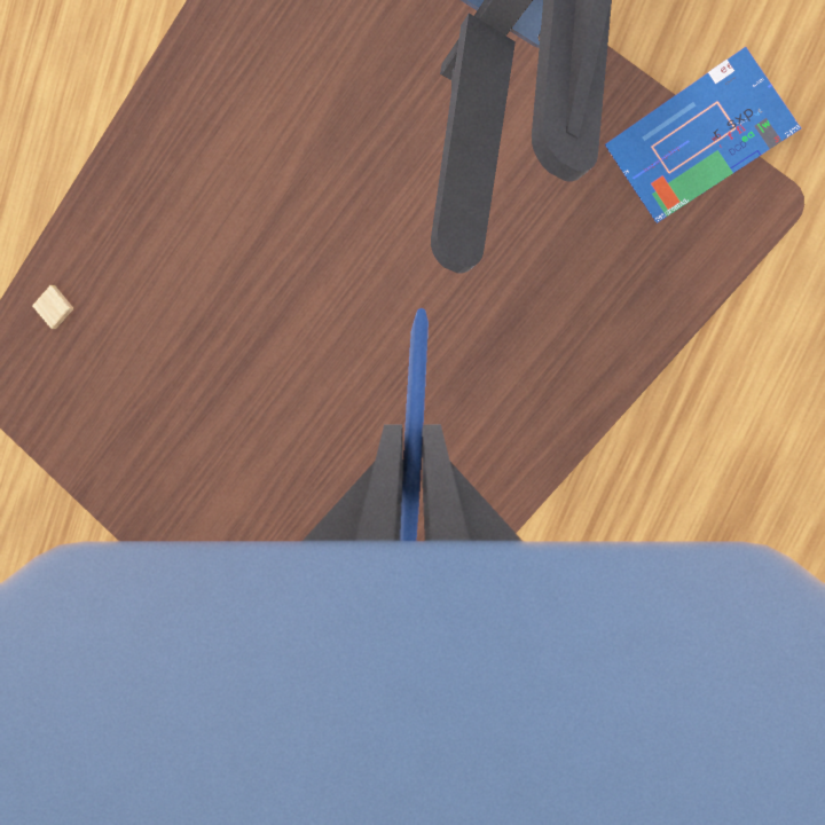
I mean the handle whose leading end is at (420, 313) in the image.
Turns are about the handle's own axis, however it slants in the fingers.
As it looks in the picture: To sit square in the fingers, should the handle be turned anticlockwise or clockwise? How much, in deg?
12 deg anticlockwise
